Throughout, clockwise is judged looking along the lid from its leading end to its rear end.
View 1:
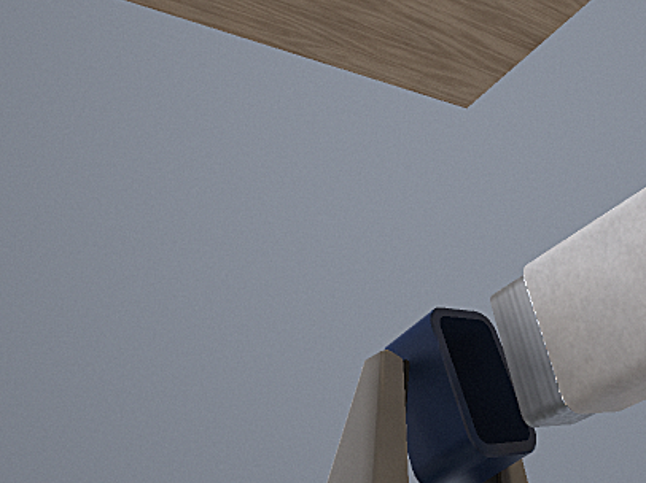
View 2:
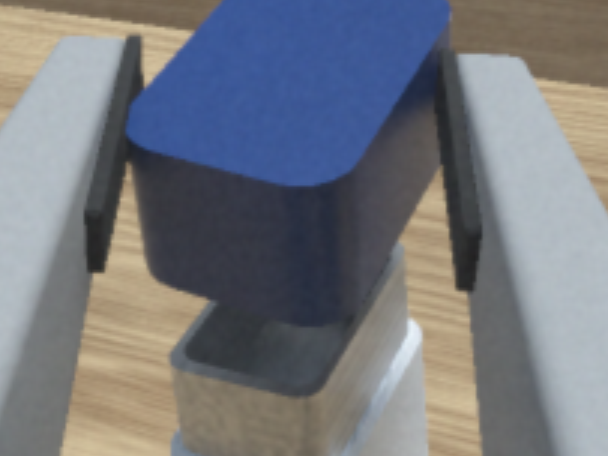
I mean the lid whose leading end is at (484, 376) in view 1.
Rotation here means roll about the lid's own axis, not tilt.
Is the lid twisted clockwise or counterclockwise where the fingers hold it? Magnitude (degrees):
counterclockwise, 23°
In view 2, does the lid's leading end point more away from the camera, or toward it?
away
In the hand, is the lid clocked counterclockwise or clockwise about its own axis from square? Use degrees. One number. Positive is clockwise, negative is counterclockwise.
-23
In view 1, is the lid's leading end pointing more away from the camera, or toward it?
toward
